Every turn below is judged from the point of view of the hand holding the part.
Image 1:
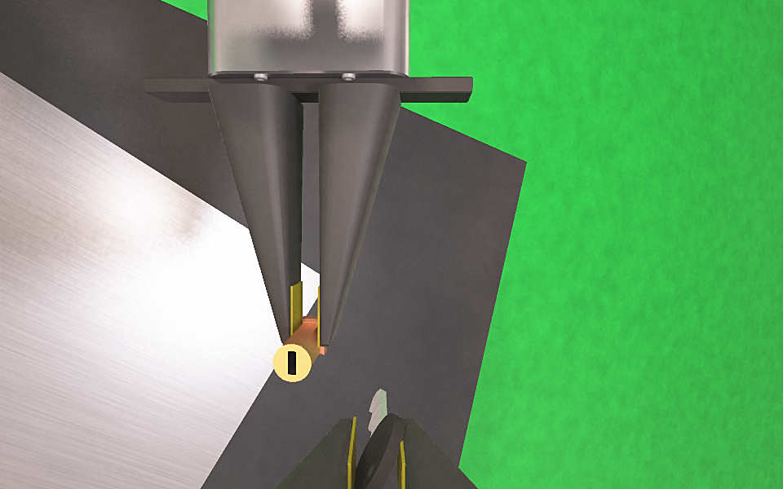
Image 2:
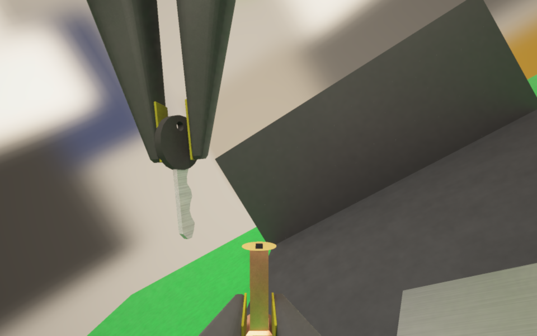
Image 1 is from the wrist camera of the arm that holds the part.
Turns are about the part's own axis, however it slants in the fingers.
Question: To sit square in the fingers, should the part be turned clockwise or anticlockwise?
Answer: Anticlockwise

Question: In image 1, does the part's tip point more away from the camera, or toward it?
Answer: Away
